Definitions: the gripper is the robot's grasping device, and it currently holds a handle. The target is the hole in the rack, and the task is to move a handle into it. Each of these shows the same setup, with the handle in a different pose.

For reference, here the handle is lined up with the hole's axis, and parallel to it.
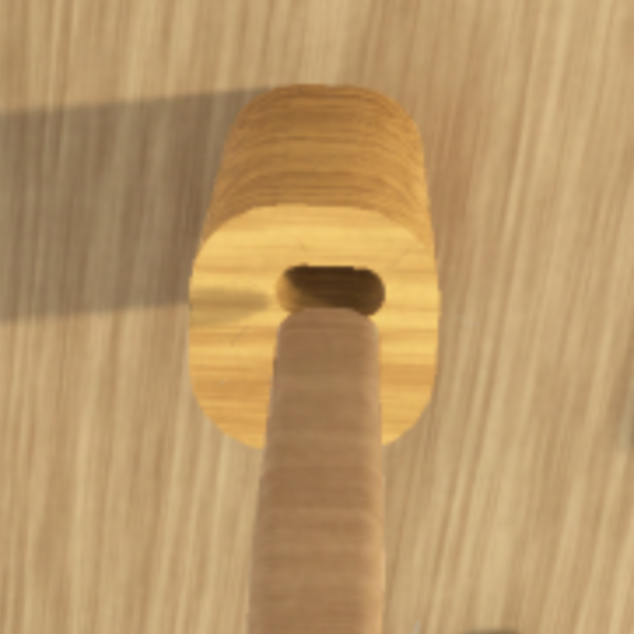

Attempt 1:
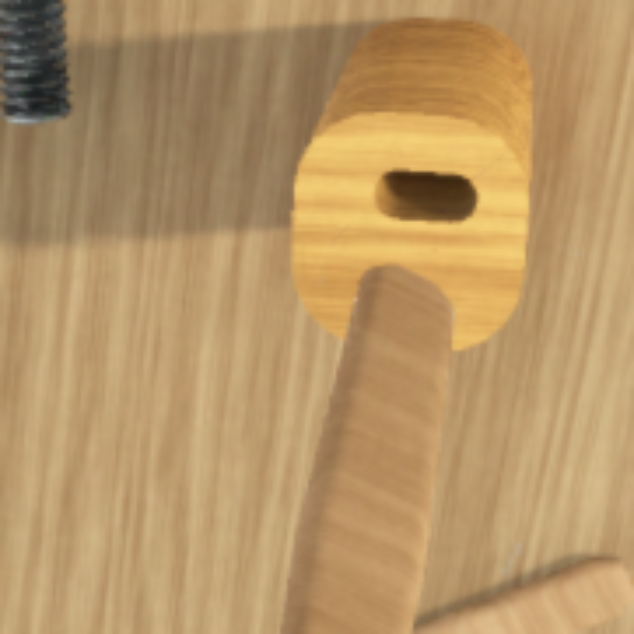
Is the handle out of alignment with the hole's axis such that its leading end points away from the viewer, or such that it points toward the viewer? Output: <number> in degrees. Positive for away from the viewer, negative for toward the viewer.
-3
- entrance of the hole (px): (425, 196)

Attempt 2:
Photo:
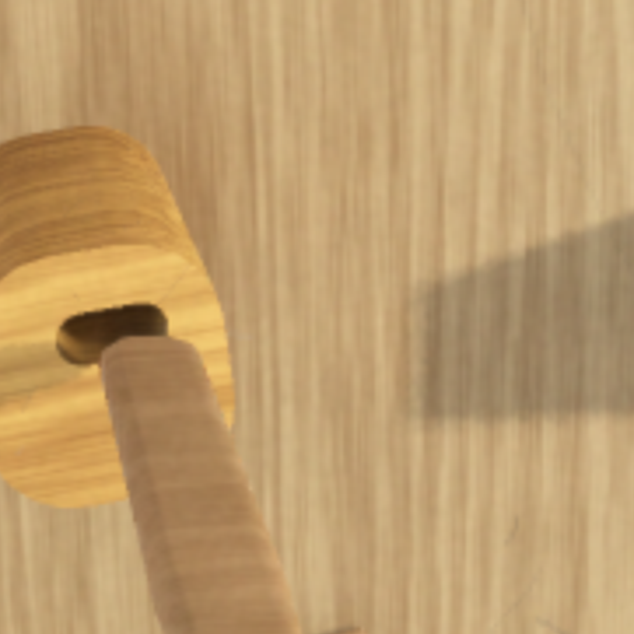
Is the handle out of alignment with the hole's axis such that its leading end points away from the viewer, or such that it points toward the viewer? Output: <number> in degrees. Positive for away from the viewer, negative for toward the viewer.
0
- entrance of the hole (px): (112, 334)

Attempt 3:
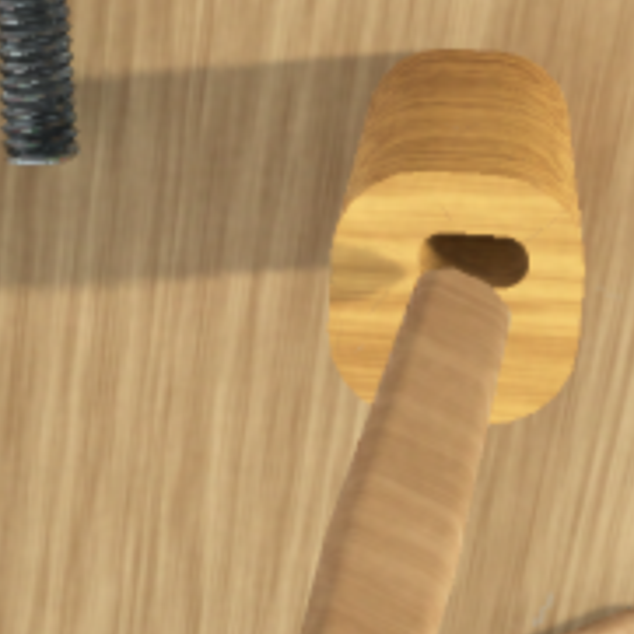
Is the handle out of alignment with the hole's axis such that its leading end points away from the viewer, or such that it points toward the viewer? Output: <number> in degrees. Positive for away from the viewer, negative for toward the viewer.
-2
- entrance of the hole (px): (473, 260)
